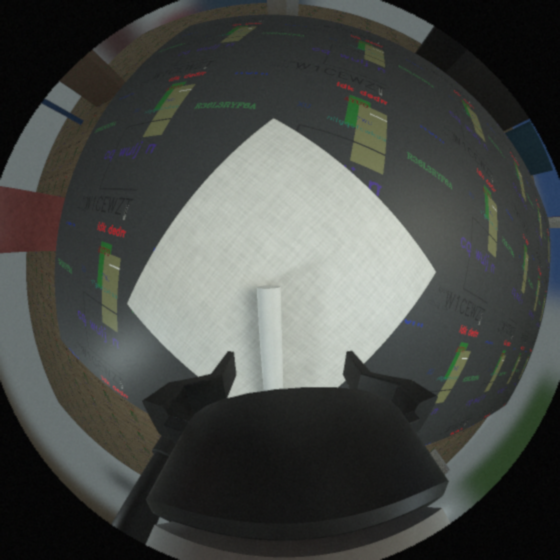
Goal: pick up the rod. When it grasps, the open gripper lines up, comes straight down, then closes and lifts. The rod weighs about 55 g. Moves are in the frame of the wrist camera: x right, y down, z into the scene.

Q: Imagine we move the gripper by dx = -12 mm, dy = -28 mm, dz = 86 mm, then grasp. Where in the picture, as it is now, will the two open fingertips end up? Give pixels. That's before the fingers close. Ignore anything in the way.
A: (242, 303) and (307, 303)

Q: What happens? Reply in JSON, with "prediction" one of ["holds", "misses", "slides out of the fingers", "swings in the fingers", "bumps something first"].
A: {"prediction": "holds"}
